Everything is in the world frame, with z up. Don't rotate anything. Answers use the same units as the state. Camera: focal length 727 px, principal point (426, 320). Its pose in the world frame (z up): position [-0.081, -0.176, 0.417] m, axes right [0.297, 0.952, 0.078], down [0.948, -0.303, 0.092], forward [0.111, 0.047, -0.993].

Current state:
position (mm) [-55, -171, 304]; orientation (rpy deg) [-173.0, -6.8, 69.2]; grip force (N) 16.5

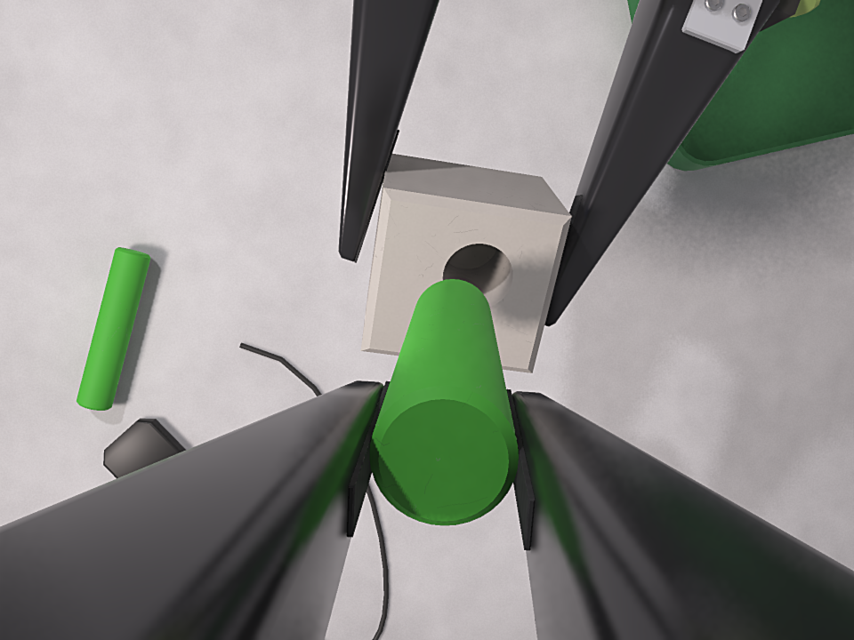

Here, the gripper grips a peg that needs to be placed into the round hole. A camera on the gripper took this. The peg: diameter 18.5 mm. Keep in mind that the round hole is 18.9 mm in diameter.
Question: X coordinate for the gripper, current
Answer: -55
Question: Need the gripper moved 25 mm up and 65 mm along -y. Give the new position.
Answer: [-55, -236, 329]
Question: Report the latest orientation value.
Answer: [-173.0, -6.8, 69.2]
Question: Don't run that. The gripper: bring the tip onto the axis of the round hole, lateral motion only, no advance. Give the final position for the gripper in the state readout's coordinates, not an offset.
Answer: [-54, -163, 305]
